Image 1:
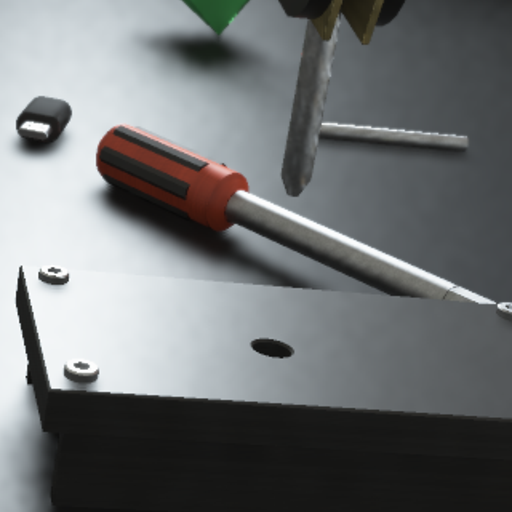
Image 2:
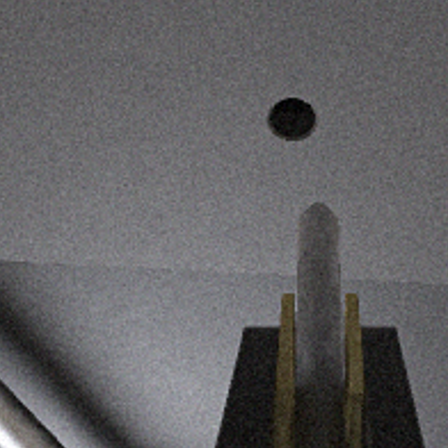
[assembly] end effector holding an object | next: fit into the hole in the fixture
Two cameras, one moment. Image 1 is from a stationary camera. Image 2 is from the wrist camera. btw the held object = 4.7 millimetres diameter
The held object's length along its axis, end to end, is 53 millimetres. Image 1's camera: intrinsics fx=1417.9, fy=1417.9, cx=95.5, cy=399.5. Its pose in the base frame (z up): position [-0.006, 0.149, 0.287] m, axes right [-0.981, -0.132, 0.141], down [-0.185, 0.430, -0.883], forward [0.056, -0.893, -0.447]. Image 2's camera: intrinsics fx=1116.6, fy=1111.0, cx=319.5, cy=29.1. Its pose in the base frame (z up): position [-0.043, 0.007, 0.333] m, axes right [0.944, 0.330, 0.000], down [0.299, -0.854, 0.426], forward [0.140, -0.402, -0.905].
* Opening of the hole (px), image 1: (272, 348)
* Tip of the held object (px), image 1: (292, 195)
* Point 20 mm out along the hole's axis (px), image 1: (296, 235)
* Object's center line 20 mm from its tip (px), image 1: (315, 65)
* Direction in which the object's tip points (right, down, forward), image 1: [-0.12, 0.92, 0.38]
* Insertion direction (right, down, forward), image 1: [-0.14, 0.88, 0.45]
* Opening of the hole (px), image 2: (292, 119)
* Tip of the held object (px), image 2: (318, 207)
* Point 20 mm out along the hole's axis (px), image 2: (289, 197)
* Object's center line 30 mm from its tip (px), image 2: (319, 405)
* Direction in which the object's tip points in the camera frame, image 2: [0.00, -0.50, 0.87]
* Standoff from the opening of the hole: 28.0 mm
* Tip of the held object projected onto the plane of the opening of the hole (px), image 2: (318, 95)
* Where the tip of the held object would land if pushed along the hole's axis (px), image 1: (257, 357)
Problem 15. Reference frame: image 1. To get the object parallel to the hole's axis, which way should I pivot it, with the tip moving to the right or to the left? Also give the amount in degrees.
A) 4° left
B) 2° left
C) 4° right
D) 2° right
B
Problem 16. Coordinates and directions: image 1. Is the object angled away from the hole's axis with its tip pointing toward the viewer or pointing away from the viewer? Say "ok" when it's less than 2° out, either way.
Toward
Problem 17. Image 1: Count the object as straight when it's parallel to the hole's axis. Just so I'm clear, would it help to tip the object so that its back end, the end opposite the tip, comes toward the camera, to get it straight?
Yes
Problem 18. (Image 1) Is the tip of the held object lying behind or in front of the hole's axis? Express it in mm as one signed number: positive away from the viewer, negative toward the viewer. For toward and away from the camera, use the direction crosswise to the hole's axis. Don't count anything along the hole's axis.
-5.0
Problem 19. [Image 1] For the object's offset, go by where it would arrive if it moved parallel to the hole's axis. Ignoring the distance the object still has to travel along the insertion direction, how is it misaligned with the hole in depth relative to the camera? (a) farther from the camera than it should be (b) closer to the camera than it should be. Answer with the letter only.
b
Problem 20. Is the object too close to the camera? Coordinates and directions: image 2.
Yes.
